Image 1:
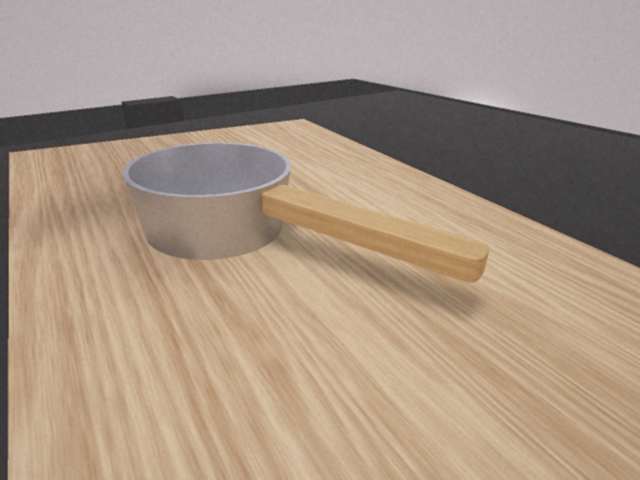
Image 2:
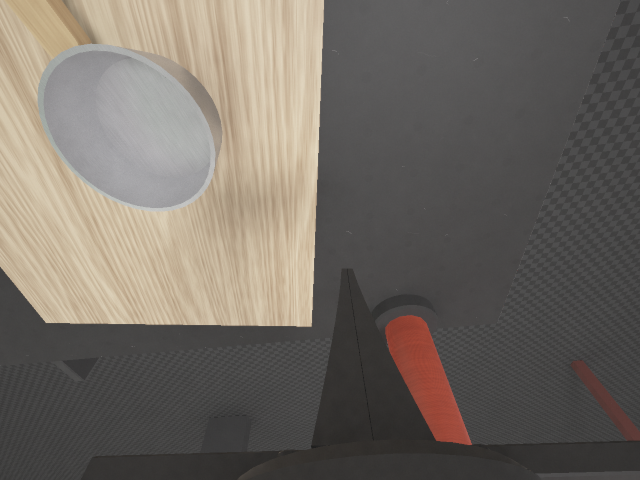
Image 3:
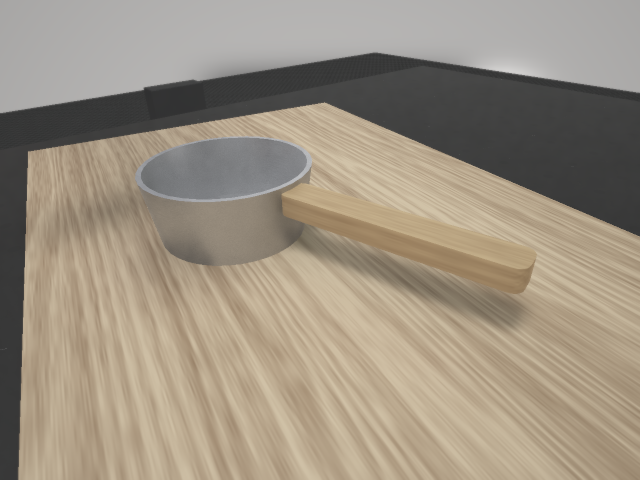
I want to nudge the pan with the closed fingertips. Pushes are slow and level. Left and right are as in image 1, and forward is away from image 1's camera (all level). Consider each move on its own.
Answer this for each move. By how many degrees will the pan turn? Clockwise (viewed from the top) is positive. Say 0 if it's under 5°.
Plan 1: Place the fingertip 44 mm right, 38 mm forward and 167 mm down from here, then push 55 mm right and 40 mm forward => 20
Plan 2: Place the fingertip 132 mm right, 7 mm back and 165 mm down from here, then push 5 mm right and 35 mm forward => 0
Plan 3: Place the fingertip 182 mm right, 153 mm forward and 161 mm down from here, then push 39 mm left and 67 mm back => -8
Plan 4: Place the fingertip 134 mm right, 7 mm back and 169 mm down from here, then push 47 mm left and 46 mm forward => 31
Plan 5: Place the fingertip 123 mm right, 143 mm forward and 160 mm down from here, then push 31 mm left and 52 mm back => -32
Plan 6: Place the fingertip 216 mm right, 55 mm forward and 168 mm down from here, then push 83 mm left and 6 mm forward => 0
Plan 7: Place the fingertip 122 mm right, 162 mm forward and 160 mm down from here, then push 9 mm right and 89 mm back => -13
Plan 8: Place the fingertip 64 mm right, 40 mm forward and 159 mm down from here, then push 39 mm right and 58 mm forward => 38
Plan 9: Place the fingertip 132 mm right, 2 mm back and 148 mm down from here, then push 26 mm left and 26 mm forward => 24
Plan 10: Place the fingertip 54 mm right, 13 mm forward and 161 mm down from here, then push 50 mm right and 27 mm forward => 0
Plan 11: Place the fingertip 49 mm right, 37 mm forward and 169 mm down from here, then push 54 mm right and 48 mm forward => 27
